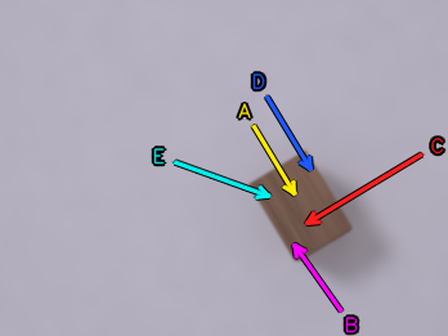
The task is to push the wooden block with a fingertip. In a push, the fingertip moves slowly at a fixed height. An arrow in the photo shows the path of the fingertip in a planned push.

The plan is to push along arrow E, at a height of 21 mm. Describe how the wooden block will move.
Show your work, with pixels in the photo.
The push goes from [175, 162] to [268, 195].
In the photo, it goes mostly right.
The center of mass is at [303, 209].
The push's line passes through the center of mass.
Pushing right, through the center of mass, slides it with almost no turn.
Answer: It slides along with almost no turn.
